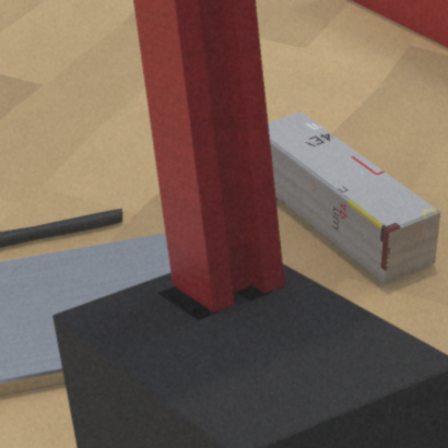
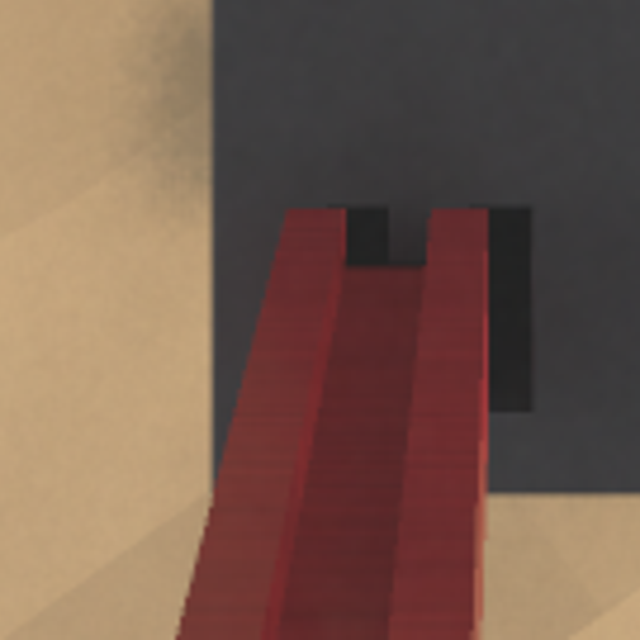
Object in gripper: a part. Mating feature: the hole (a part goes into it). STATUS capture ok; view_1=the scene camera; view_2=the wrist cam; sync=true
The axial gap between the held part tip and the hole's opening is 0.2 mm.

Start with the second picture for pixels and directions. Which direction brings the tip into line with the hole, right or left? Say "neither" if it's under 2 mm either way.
Right
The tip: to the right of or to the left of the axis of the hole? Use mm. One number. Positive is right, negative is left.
-3
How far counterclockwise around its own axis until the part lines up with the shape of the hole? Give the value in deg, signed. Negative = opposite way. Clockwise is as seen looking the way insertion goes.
0.0
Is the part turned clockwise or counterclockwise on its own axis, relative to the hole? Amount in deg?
0.0 deg
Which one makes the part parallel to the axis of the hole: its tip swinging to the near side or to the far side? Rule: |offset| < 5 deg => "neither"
neither
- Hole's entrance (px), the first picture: (213, 293)
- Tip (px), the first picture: (228, 286)
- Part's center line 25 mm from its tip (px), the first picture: (213, 161)
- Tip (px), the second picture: (388, 309)
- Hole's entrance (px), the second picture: (429, 309)
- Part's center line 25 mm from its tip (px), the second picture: (370, 439)
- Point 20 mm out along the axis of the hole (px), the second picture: (421, 413)
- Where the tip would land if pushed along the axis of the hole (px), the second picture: (388, 308)
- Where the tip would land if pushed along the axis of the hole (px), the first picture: (228, 287)
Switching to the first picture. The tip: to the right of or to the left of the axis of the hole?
Right
